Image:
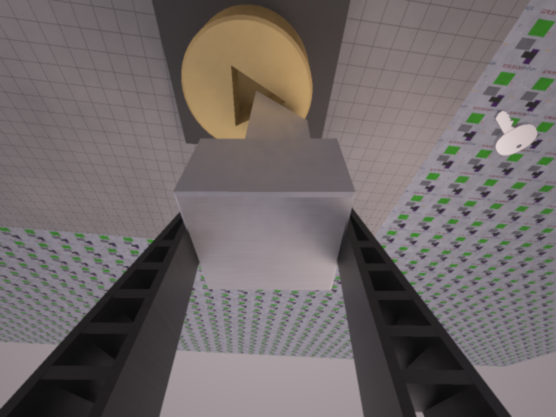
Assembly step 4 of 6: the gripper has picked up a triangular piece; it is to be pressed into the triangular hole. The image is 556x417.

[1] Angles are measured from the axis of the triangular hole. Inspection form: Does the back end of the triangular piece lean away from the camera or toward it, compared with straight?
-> The back end leans 5° toward the camera.
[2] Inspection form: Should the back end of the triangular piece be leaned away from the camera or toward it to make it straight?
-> The back end should be leaned 5° away from the camera.
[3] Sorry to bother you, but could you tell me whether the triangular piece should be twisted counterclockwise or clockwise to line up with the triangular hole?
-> Clockwise
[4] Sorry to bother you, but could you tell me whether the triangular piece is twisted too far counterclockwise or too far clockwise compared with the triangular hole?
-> Counterclockwise
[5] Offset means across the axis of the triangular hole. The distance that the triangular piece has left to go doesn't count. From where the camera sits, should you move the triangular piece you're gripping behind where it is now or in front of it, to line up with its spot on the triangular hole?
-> In front
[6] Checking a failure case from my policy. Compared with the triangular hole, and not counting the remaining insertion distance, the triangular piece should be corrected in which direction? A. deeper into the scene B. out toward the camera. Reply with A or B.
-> B
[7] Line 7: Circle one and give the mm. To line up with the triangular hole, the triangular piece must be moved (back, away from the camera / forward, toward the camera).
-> Forward, toward the camera, 8 mm
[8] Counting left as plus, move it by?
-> 16 mm
